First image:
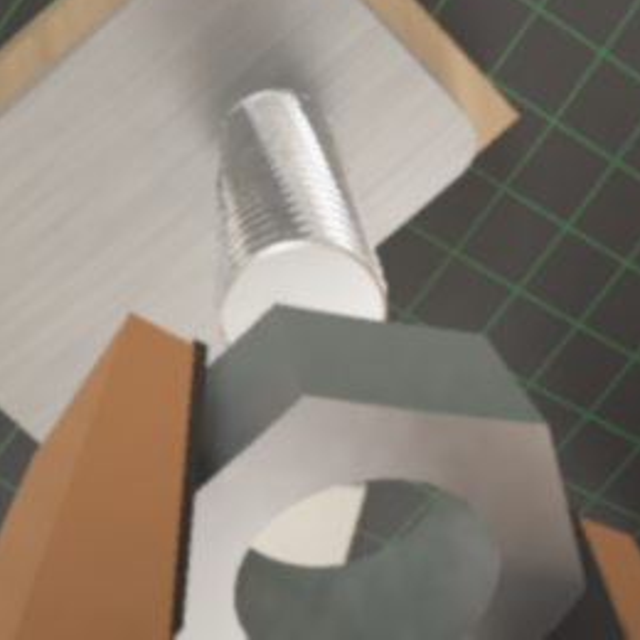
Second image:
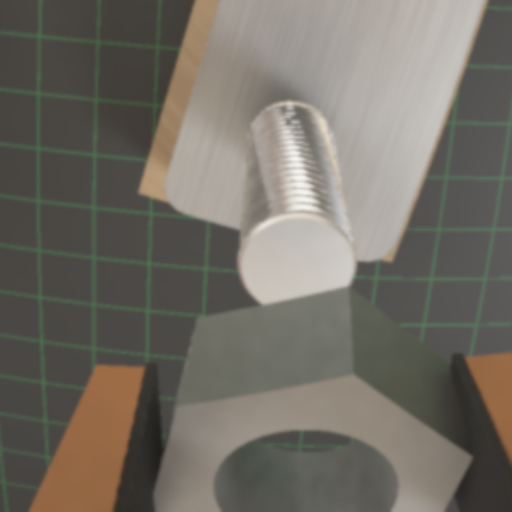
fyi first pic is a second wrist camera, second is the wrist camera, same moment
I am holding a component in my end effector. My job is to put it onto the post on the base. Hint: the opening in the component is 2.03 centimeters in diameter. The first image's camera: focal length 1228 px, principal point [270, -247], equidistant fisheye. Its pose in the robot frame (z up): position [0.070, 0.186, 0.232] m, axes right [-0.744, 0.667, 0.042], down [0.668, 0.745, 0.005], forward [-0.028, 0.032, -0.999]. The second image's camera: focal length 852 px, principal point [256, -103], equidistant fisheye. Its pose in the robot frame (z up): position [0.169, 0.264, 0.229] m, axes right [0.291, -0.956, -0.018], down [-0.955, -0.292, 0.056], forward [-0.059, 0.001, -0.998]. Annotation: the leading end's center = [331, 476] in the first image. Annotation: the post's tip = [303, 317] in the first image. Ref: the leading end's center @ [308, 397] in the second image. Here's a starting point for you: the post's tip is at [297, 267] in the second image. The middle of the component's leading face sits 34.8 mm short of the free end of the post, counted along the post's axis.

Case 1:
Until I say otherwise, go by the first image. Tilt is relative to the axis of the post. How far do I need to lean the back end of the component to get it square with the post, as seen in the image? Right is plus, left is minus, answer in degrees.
-5°
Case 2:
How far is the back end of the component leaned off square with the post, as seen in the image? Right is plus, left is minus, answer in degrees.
5°
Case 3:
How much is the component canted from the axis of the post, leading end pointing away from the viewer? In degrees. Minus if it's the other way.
+1
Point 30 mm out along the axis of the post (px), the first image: [325, 458]
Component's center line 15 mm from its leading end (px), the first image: [364, 571]
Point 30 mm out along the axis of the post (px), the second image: [303, 370]
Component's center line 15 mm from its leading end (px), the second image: [306, 480]
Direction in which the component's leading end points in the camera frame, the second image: [0.07, -0.13, 0.99]
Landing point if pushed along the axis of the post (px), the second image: [300, 272]
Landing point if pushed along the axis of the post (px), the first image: [304, 308]
